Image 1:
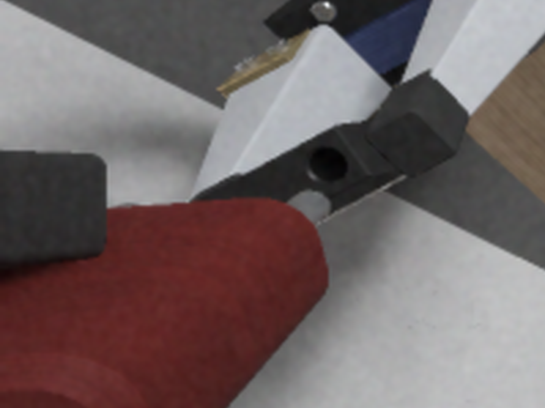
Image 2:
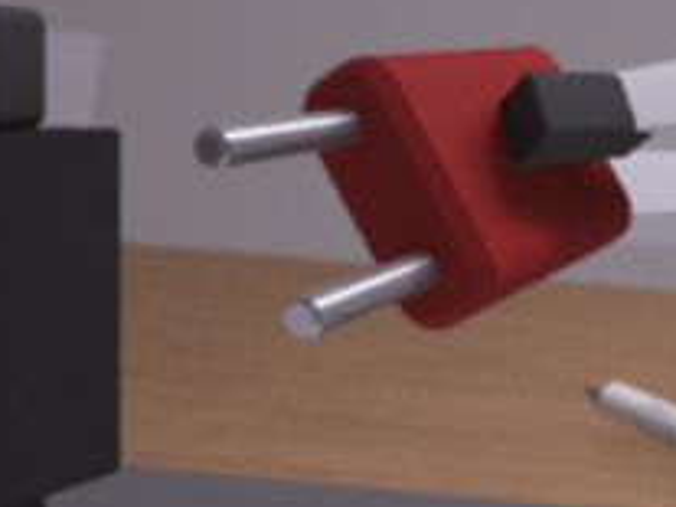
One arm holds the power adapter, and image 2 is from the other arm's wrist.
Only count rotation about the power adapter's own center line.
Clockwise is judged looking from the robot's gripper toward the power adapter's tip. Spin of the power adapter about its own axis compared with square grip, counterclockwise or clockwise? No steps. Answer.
Counterclockwise
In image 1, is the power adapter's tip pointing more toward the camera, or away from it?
Away
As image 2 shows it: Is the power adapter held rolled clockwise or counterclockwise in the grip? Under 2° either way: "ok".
Clockwise
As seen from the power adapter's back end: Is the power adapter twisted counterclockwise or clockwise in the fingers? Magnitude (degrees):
Counterclockwise, 5°
